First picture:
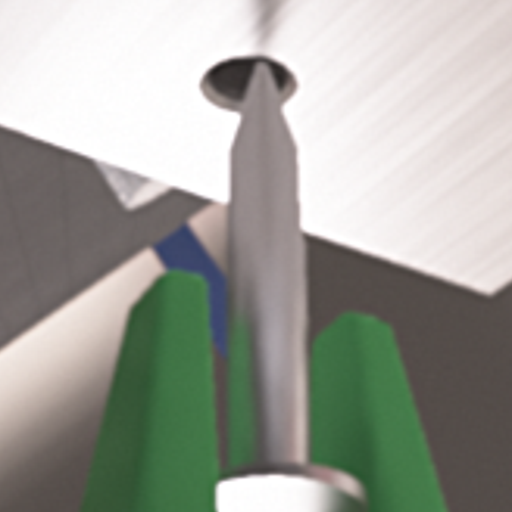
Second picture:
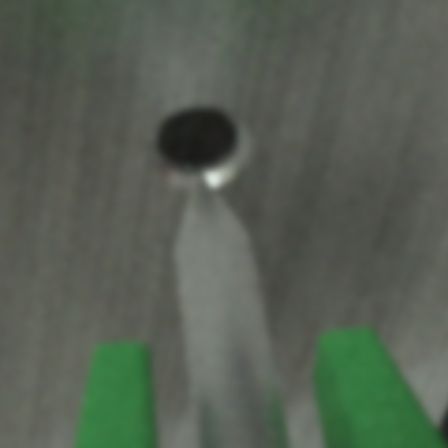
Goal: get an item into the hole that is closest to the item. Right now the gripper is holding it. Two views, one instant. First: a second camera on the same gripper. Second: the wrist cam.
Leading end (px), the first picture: (261,65)
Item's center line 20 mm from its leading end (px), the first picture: (265,288)
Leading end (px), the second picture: (201,179)
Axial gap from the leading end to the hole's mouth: 0.1 mm
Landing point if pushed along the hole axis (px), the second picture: (201,178)
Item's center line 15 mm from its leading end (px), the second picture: (222,306)
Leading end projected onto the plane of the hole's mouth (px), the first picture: (261,63)
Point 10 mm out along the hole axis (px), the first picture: (249,189)
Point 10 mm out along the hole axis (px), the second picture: (212,228)

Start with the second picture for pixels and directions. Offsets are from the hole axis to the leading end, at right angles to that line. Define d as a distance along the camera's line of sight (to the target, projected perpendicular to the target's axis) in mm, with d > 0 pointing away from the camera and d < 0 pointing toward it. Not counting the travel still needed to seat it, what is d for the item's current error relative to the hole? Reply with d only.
3.1
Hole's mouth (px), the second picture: (199,148)
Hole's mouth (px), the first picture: (248,85)

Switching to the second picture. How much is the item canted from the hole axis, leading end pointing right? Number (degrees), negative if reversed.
0
